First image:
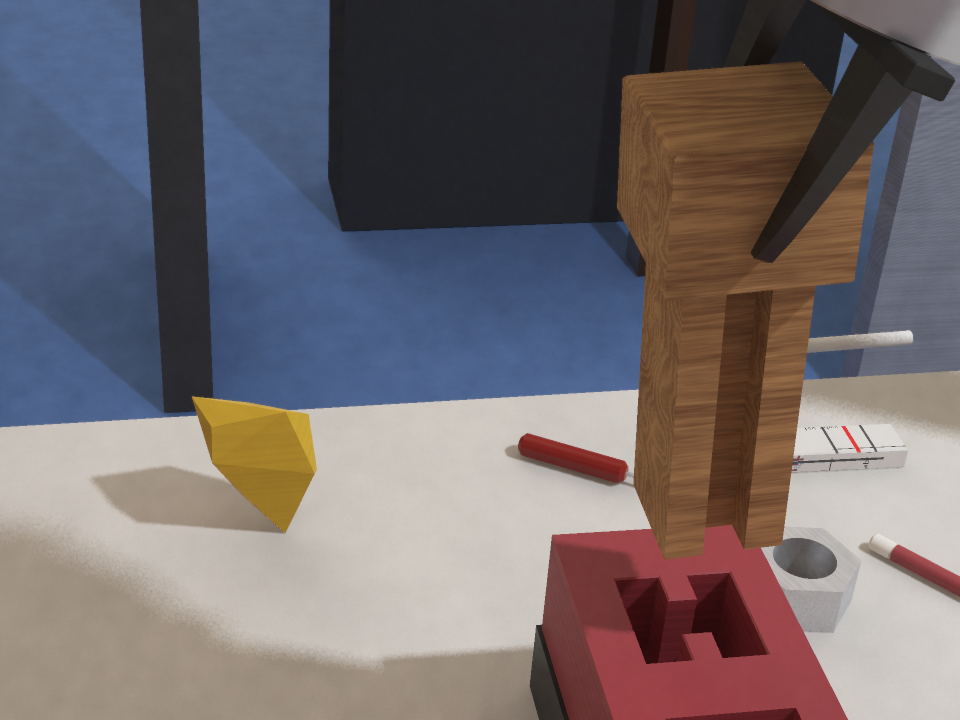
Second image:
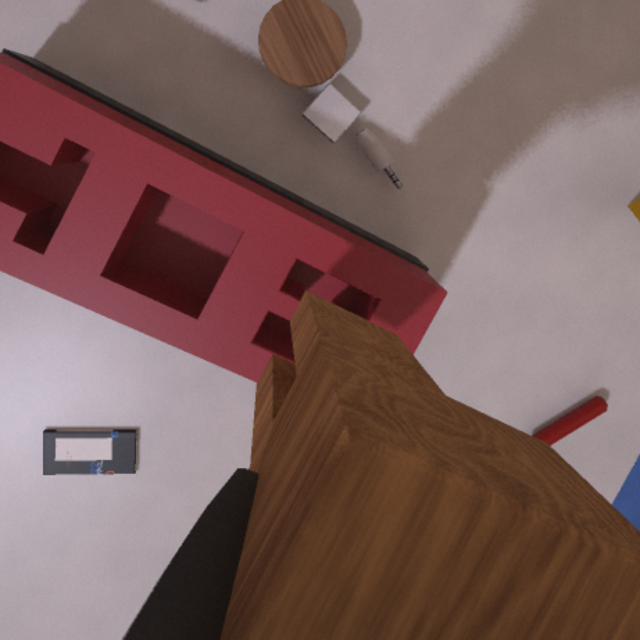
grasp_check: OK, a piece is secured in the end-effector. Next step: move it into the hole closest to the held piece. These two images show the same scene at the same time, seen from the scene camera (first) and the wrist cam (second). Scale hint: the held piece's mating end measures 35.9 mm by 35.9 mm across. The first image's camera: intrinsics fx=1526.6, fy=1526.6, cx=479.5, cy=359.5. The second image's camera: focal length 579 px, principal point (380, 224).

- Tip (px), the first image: (705, 513)
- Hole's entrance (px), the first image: (689, 615)
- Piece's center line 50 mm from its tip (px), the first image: (718, 378)
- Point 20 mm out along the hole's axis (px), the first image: (698, 566)
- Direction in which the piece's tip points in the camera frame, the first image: [0.01, 0.83, 0.56]
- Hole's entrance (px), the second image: (316, 321)
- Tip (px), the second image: (328, 359)
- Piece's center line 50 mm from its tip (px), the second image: (346, 416)
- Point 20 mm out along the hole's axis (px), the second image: (319, 337)
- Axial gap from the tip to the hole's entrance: 38.9 mm
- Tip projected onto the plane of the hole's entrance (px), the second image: (321, 323)
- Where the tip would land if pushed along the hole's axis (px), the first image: (688, 610)

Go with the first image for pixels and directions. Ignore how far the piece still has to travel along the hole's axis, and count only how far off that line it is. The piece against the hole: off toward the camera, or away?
away

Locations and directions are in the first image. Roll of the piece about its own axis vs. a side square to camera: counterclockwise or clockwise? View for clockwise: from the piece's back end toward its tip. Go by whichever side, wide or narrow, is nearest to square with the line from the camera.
Counterclockwise

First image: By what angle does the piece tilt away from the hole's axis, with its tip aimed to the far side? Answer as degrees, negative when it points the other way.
+3

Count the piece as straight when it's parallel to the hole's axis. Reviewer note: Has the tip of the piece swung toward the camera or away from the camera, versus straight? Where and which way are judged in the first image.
The tip has swung 3° away from the camera.

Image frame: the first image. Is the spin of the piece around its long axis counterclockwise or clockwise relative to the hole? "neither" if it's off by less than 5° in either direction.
neither

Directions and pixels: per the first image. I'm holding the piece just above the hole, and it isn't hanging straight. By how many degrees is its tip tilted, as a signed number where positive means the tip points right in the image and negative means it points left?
4°

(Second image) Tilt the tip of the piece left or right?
Right

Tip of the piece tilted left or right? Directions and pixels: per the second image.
Left
